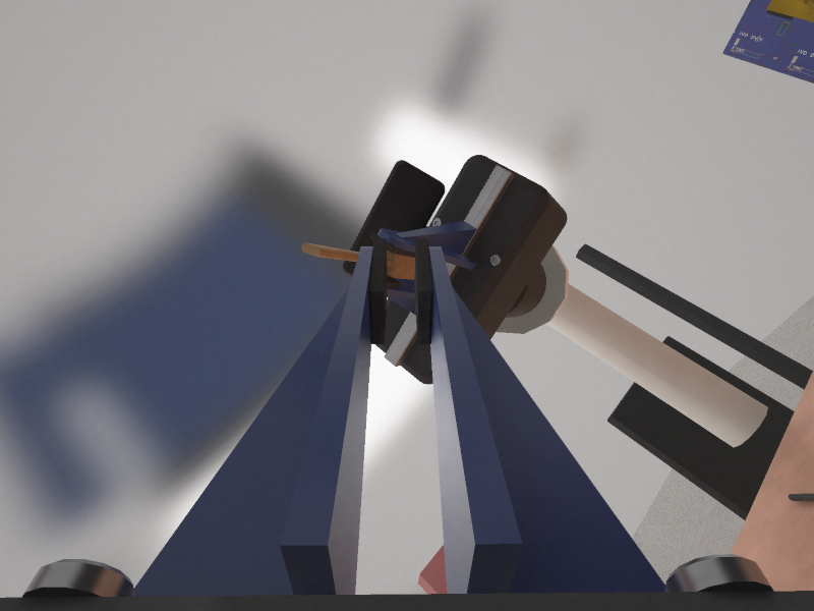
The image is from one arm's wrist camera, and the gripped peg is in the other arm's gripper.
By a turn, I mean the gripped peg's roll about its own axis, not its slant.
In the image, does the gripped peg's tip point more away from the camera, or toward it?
Toward
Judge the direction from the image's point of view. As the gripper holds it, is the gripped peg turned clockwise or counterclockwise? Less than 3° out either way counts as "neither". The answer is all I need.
Counterclockwise
